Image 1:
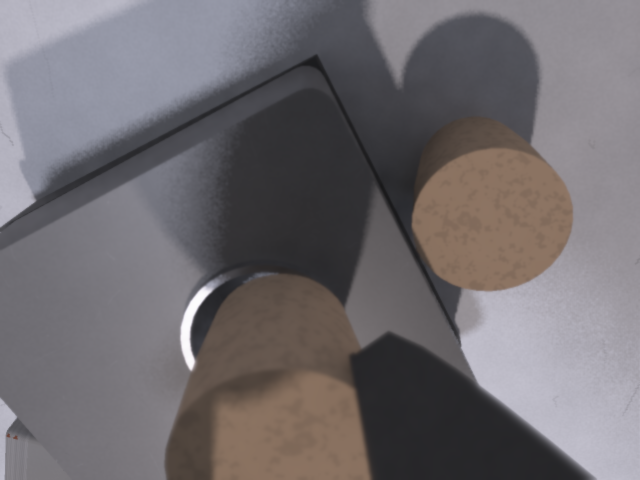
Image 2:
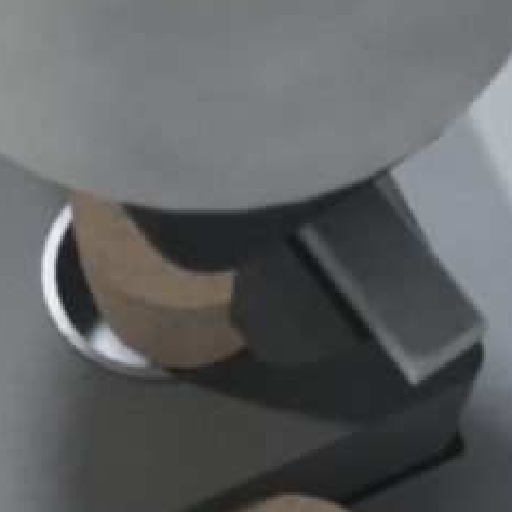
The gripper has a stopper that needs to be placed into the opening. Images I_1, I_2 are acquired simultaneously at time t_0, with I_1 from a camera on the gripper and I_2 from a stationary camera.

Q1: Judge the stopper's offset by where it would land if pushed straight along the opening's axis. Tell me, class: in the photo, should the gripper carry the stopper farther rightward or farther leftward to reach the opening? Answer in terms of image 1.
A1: It should carry it farther leftward.

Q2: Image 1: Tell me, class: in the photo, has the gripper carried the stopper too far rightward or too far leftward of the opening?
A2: It has carried it too far rightward.

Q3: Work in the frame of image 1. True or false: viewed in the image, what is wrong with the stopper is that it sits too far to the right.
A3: True

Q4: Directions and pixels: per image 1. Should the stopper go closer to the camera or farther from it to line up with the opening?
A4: Farther
